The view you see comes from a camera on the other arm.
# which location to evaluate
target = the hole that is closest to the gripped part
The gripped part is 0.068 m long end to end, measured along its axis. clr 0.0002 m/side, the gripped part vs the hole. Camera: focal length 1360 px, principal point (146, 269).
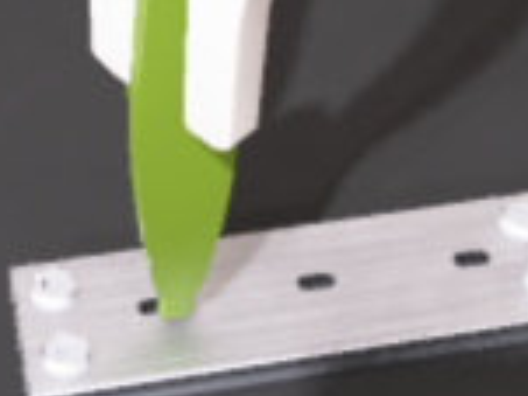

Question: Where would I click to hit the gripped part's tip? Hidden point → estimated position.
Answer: (175, 311)

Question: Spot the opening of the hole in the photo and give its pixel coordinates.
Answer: (156, 305)

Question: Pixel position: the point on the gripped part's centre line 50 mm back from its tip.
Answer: (187, 22)

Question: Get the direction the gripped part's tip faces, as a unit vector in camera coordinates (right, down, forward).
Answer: [-0.01, 0.60, 0.80]

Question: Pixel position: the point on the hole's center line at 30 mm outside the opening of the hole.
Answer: (159, 152)

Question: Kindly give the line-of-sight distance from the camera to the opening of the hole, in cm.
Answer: 17.8 cm

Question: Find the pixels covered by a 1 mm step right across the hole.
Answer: 7.6

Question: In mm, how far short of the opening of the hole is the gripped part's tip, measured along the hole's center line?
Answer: 2.0 mm

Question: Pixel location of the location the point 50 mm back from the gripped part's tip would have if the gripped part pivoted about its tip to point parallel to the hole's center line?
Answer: (187, 22)

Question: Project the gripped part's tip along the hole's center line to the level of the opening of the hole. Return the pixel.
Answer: (175, 320)

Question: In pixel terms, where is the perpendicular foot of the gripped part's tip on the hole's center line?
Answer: (156, 296)

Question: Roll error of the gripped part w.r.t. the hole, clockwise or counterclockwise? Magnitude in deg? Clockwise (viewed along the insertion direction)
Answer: Can't tell exactly from this view: probably between 5° clockwise and 23° counterclockwise. A closer look or another angle would help.

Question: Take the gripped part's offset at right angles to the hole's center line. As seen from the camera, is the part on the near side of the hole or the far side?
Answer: near

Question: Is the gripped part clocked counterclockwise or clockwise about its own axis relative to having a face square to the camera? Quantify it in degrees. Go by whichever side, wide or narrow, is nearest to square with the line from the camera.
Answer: Hard to tell from this view: somewhere between 1° clockwise and 27° counterclockwise. A closer look or another angle would help.

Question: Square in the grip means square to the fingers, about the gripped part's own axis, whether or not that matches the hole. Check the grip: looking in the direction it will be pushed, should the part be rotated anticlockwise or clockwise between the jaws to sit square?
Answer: It should be rotated anticlockwise between the jaws.

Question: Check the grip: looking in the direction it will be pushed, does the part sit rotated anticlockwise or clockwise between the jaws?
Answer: It sits rotated clockwise between the jaws.
